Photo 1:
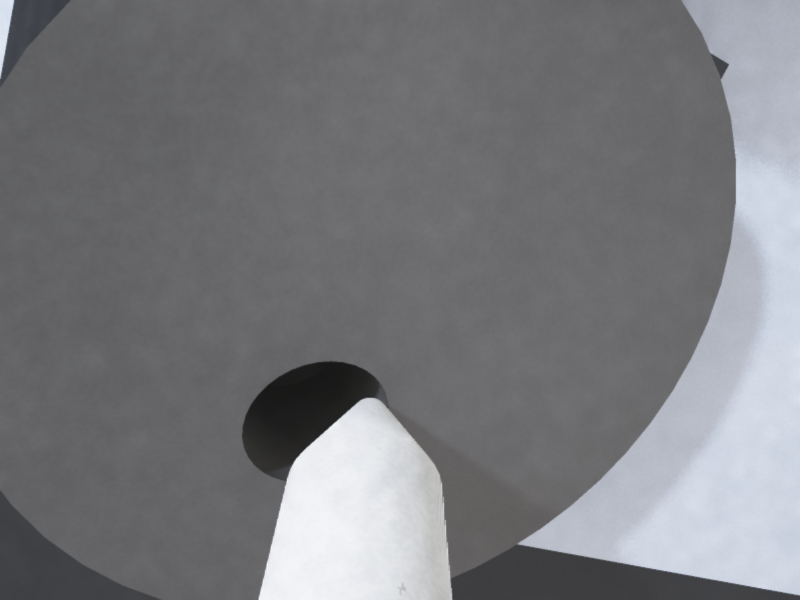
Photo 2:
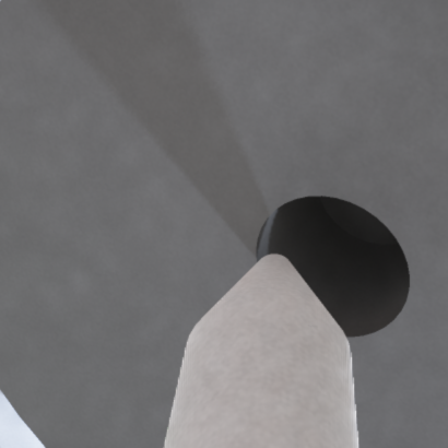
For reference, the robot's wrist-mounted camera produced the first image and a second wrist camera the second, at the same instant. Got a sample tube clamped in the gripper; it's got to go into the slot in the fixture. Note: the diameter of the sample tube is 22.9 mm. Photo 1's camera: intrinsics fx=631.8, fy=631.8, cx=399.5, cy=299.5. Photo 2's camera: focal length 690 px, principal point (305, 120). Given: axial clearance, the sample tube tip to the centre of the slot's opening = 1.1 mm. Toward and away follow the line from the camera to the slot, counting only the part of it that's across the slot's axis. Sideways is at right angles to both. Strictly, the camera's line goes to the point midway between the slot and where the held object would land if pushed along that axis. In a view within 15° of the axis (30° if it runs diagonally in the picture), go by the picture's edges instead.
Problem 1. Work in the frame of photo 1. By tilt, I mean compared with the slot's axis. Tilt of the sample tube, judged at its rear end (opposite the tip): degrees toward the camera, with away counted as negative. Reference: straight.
9°
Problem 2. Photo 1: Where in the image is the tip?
(370, 411)
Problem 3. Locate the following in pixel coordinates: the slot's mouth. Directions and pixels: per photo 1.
(318, 424)
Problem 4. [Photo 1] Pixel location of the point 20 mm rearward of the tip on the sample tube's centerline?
(364, 490)
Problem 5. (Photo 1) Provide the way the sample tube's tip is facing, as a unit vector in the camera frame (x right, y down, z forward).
[0.00, -0.42, 0.91]
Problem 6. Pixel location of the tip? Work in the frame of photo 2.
(274, 268)
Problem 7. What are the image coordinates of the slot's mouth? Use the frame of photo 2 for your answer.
(330, 268)
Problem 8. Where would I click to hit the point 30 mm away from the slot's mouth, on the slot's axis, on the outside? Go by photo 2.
(255, 398)
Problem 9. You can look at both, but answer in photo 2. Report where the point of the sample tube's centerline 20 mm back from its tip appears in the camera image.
(268, 357)
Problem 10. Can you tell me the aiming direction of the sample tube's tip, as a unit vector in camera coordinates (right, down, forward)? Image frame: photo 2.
[0.00, -0.42, 0.91]
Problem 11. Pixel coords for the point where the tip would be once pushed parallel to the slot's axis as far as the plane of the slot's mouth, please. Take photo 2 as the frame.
(277, 264)
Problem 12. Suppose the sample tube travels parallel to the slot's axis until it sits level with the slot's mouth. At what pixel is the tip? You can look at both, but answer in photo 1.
(368, 407)
